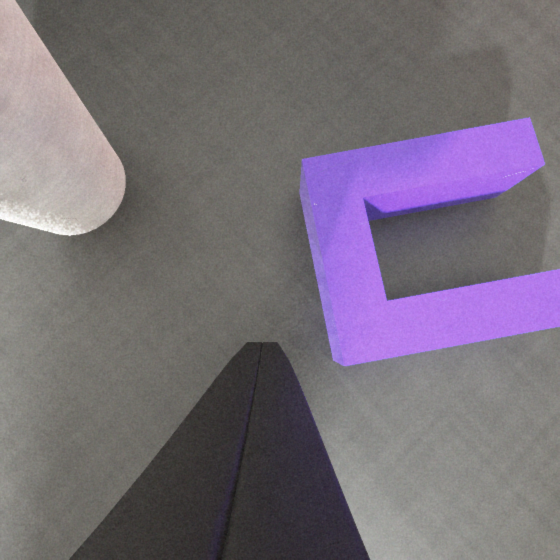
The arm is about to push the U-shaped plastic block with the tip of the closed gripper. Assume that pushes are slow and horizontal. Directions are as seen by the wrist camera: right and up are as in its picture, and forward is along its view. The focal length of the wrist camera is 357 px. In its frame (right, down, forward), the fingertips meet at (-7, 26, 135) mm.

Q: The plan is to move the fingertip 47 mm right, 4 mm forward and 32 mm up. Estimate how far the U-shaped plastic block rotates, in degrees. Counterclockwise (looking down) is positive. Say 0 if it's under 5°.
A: 0
